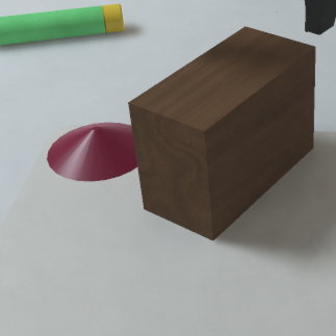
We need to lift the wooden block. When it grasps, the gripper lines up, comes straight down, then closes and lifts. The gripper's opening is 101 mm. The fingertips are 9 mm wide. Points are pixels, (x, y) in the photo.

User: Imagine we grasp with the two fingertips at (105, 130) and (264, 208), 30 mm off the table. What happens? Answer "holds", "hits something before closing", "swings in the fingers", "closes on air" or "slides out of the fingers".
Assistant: holds
